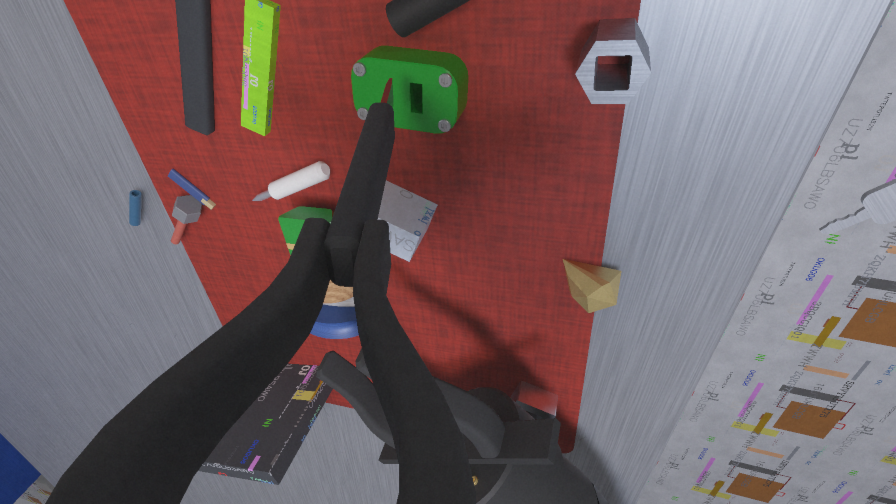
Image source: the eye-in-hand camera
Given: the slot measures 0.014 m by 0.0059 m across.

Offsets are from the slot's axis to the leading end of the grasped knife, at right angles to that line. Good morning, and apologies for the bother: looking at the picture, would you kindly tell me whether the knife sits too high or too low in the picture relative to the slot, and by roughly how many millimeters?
Too high, by 10.9 mm
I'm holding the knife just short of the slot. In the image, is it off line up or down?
up
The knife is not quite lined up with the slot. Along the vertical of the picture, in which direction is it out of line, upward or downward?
Upward
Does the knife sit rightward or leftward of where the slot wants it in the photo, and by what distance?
Leftward, 3.6 mm
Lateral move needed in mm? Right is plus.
3.6 mm
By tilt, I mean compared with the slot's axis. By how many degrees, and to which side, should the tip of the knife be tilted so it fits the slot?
15° to the right
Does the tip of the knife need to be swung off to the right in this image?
Yes.
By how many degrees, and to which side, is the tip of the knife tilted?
15° to the left
